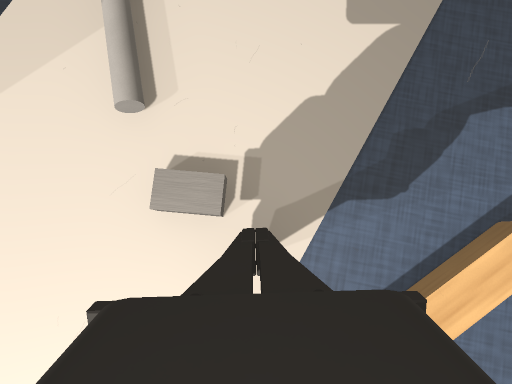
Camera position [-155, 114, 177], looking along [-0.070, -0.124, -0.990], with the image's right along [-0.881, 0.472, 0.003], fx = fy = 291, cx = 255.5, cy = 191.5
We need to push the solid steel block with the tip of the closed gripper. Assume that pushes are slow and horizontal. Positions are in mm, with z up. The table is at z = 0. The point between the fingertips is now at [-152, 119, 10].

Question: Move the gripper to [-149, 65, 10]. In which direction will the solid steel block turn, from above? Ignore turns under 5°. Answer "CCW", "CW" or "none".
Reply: CCW
